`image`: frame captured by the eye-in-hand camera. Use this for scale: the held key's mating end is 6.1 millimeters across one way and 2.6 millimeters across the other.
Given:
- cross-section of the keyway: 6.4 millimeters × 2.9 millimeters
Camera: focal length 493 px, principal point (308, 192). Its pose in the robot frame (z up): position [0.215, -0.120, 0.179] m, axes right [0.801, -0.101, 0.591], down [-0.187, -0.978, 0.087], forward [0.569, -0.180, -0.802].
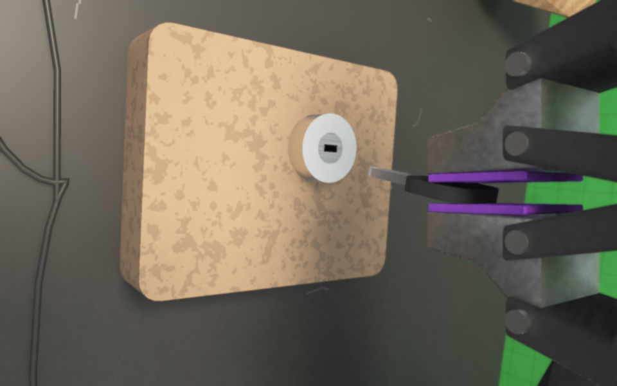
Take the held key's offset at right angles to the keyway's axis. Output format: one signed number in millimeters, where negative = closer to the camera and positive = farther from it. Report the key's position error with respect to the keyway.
-19

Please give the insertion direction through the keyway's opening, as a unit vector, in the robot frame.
[0.00, 0.00, -1.00]

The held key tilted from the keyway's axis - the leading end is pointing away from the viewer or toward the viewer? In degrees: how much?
0 deg

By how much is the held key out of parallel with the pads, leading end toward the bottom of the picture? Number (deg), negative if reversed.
-11

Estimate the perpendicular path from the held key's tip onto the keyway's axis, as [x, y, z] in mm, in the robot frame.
[19.5, 3.3, 0.0]

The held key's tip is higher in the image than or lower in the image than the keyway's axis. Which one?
lower

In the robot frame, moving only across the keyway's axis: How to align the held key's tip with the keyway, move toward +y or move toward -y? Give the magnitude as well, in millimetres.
+y, 3 mm

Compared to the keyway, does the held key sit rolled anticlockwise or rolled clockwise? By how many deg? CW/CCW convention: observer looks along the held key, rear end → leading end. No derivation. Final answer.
anticlockwise, 1 deg

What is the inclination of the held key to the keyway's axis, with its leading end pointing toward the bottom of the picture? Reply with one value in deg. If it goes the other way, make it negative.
-6
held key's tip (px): (371, 170)
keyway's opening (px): (330, 148)
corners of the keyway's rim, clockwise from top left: (324, 144), (337, 145), (336, 152), (323, 151)
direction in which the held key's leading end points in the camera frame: [-0.59, -0.20, 0.78]
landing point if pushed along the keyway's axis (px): (289, 164)
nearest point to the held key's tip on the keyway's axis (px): (416, 150)
